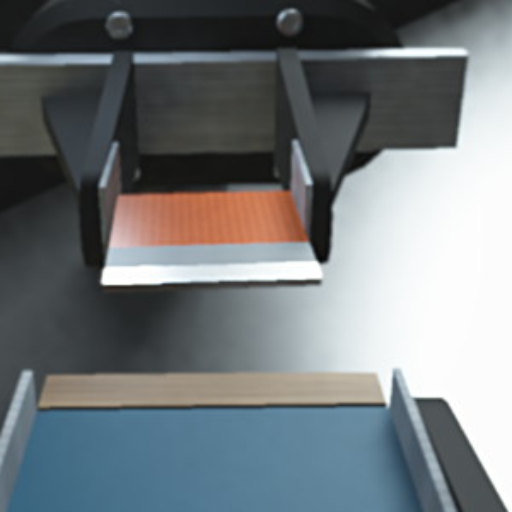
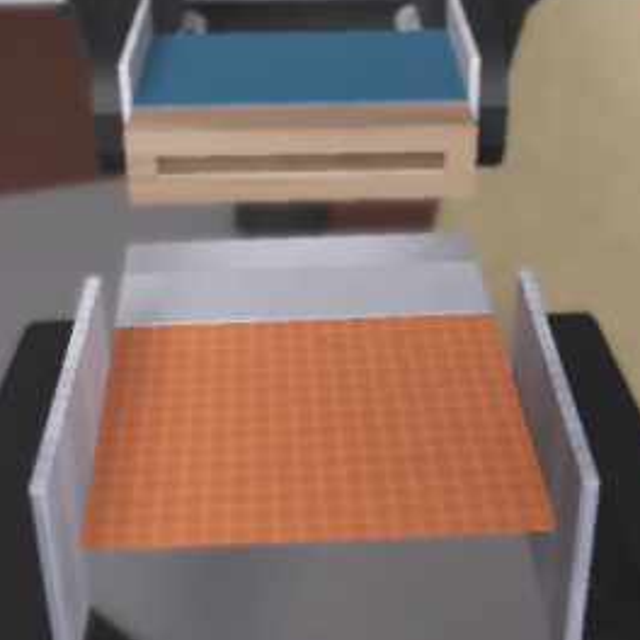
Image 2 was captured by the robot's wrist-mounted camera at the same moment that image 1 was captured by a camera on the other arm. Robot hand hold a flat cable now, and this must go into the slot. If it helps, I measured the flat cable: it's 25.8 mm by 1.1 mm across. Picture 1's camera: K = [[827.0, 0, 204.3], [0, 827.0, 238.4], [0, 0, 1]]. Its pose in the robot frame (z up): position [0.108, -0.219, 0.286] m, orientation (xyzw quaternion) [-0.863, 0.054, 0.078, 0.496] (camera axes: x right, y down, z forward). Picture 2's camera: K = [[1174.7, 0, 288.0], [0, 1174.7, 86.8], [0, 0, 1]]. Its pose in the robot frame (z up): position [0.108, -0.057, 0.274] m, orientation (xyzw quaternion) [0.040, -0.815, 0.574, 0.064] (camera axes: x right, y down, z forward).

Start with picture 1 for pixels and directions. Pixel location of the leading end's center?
(212, 284)
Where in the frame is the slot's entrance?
(212, 405)
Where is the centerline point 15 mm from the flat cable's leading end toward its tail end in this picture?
(207, 232)
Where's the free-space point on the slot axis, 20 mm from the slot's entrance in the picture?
(211, 305)
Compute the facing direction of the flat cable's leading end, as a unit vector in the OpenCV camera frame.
[0.04, 0.41, -0.91]
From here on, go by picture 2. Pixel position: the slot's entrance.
(301, 165)
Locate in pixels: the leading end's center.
(298, 244)
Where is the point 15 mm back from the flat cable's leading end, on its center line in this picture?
(307, 371)
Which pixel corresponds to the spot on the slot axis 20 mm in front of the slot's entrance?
(302, 290)
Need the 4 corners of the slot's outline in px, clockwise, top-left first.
(157, 159), (444, 154), (444, 170), (158, 176)
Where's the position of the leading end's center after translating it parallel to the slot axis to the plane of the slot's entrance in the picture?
(297, 132)
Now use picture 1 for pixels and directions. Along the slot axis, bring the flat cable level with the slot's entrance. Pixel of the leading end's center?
(214, 376)
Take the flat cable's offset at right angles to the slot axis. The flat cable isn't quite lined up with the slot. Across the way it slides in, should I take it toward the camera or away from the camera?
away
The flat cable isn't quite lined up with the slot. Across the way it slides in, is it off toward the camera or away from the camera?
toward
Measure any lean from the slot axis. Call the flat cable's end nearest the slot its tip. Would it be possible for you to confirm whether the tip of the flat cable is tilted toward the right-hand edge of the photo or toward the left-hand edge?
It is tilted toward the right-hand edge.
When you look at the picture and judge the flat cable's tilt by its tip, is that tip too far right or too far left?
The tip is too far right.
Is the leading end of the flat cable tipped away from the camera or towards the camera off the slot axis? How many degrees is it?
0°
